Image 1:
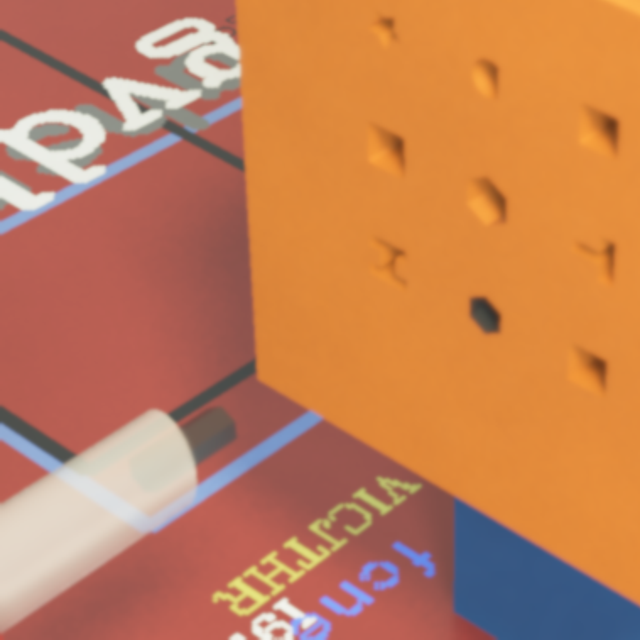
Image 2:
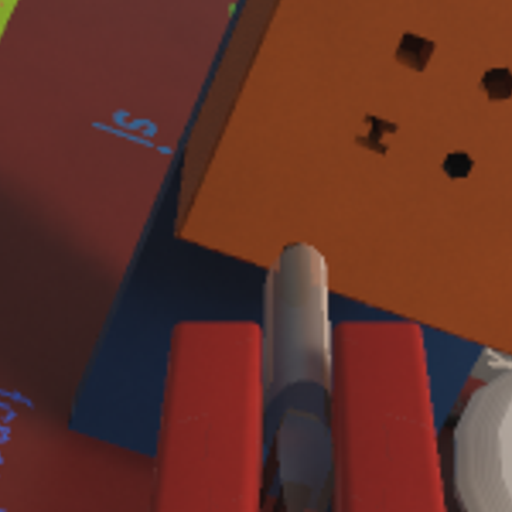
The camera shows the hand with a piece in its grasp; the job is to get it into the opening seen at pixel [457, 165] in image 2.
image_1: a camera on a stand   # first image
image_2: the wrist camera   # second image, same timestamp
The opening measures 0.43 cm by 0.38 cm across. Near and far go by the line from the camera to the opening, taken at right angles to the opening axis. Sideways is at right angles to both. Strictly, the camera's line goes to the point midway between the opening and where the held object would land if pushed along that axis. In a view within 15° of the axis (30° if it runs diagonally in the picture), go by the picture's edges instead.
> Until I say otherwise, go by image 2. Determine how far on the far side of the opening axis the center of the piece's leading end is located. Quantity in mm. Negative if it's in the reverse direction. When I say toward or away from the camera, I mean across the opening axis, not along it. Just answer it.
2.3

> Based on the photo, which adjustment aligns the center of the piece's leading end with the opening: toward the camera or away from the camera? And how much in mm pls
Toward, 2.3 mm

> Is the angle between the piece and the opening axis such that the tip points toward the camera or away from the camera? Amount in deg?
0°
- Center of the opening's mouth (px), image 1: (485, 315)
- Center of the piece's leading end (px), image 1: (223, 422)
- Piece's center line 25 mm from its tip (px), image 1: (2, 568)
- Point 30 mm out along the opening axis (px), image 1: (238, 485)
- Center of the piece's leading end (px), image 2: (294, 255)
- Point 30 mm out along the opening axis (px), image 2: (483, 276)
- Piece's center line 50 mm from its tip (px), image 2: (298, 505)
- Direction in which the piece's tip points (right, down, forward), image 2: [-0.01, -0.42, 0.91]
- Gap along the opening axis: 15.4 mm
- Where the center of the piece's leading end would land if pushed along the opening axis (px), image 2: (294, 199)
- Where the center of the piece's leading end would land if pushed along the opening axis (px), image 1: (342, 344)
